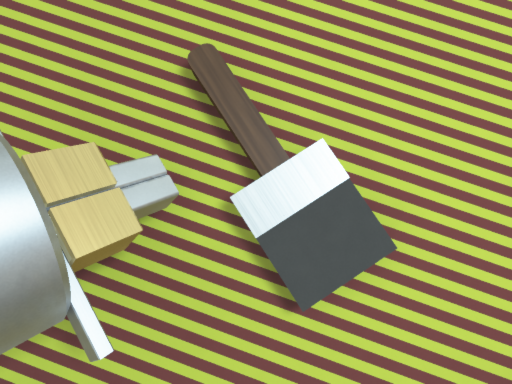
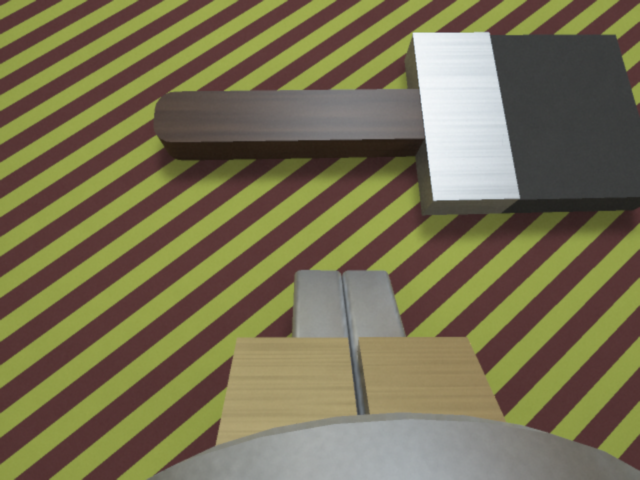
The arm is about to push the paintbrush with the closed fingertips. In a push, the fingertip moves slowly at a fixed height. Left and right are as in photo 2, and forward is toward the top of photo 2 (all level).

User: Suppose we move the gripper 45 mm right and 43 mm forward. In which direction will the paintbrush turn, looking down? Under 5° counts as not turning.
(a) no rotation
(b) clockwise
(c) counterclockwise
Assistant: c
